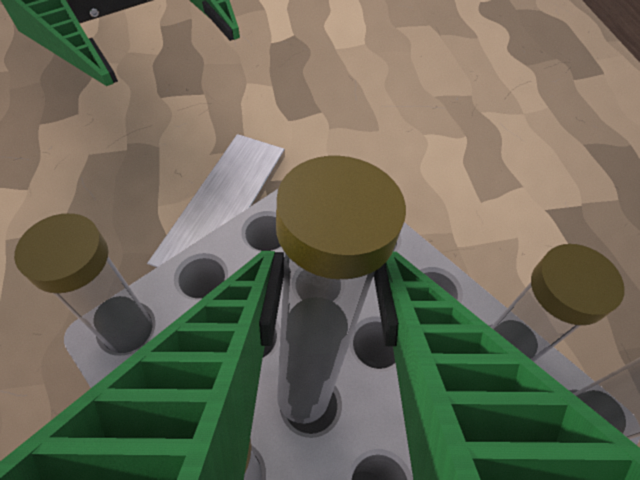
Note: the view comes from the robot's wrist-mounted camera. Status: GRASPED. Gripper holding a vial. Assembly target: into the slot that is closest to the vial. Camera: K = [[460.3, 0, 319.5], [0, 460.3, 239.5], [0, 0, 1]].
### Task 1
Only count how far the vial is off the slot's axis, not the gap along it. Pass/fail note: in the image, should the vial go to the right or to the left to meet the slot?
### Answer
To the right
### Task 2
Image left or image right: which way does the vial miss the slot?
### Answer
Image left
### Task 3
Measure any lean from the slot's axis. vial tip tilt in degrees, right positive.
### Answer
-3
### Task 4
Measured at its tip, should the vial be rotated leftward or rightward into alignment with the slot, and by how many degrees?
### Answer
Rightward, 3°
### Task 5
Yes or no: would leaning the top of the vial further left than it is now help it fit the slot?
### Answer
yes
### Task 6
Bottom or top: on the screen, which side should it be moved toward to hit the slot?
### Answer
bottom
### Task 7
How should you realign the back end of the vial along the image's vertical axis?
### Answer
Tilt it down
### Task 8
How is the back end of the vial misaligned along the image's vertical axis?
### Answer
Tilted up
